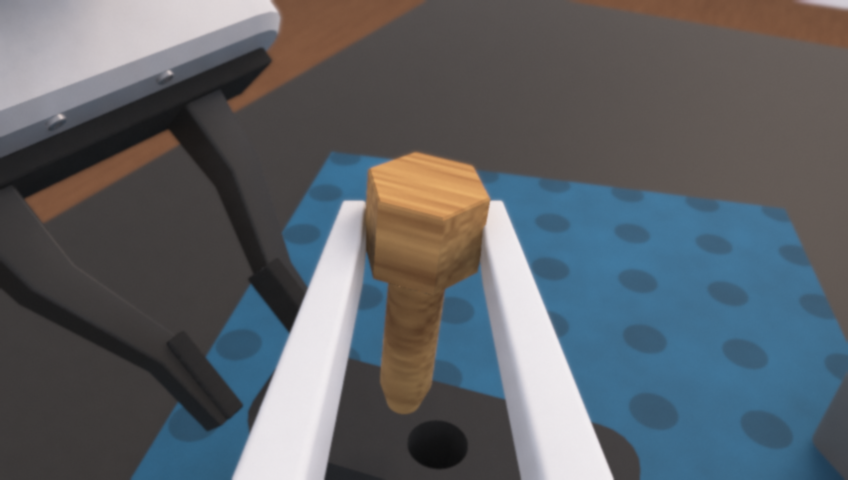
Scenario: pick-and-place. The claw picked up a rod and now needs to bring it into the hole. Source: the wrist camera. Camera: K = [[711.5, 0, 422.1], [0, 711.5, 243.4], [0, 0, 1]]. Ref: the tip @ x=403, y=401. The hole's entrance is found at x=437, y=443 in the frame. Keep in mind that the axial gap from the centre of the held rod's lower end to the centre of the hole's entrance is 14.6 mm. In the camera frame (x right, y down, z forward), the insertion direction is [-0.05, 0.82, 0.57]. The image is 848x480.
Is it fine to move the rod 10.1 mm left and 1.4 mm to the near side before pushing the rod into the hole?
No. That move goes the wrong way. Swing the rod's top 3 deg left, pivoting on its tip. Move the rod 10.1 mm right and 1.4 mm to the near side. Then slide it straight in.
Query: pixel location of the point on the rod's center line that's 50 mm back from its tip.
x=420, y=251
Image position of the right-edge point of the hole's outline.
x=468, y=446
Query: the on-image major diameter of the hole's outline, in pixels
61 px
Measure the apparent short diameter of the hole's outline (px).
49 px
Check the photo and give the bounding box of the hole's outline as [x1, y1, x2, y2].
[407, 420, 468, 469]
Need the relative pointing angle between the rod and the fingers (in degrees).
88 deg
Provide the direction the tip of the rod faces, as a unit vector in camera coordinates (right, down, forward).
[-0.09, 0.81, 0.58]
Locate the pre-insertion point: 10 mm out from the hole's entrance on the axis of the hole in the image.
x=439, y=419
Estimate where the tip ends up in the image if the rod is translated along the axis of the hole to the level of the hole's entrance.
x=401, y=437
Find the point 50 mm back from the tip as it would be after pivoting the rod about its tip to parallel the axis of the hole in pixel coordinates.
x=409, y=248
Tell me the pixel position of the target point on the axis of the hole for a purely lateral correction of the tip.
x=440, y=407
